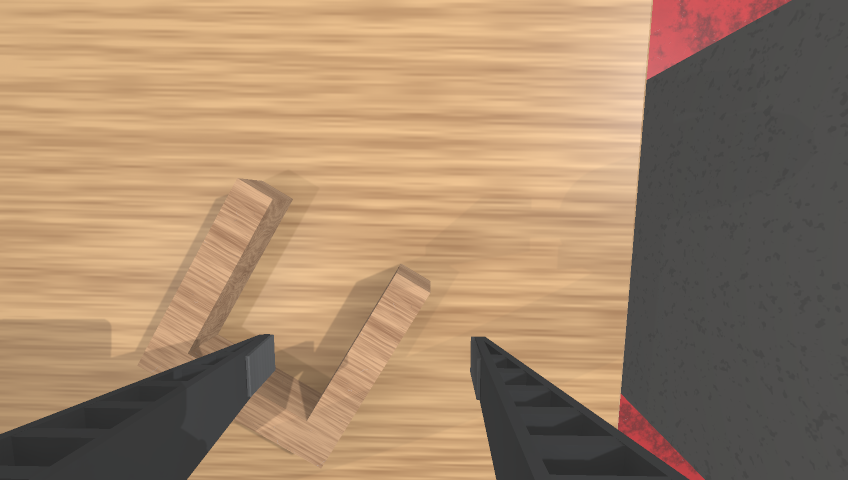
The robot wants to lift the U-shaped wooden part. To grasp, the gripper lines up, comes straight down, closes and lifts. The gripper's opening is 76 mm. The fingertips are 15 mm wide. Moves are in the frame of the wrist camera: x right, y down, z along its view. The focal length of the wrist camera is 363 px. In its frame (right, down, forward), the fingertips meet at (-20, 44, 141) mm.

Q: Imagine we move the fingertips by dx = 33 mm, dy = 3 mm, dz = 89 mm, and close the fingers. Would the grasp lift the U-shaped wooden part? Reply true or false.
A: false

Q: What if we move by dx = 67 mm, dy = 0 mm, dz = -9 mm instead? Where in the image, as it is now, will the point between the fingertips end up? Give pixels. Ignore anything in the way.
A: (553, 361)

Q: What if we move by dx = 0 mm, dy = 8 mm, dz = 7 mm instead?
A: (374, 367)
